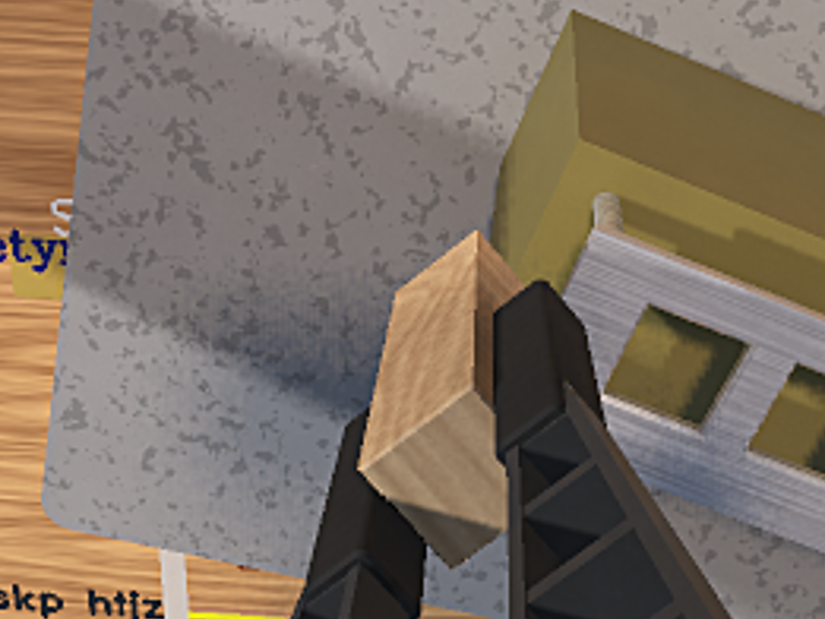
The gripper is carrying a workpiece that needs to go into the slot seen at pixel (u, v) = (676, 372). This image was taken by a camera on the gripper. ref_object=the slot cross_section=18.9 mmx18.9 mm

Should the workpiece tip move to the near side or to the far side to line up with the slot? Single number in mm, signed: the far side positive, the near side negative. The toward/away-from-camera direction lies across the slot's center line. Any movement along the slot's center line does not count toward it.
19
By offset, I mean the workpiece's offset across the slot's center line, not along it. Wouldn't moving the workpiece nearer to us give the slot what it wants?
No
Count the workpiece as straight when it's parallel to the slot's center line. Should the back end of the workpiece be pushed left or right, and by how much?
Left, 4°
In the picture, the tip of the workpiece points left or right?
left
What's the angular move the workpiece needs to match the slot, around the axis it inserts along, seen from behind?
28 degrees counterclockwise
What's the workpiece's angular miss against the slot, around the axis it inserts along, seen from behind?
28 degrees clockwise
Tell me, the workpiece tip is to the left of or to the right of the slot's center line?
left
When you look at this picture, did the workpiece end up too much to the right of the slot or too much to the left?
left
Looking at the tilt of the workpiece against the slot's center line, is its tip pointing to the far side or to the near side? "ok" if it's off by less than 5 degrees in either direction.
far side
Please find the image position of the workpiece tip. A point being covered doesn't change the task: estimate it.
(469, 298)
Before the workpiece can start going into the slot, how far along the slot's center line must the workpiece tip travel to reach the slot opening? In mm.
8 mm
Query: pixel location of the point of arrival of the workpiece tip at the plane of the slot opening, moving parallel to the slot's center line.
(473, 274)
